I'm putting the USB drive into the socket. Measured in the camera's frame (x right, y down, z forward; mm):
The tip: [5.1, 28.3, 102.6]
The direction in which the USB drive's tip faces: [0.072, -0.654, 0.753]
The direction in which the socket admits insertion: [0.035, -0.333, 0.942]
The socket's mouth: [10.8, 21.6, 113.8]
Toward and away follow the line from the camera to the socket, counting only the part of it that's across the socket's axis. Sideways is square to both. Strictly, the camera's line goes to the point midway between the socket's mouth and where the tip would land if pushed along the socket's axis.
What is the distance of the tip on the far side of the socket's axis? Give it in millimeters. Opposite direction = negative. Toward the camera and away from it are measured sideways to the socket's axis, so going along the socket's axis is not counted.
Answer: 2.2

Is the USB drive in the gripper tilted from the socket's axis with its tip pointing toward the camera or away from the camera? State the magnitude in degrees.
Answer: Toward, 21°

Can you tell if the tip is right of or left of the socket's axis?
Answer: Left

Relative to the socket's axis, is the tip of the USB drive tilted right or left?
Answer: Right
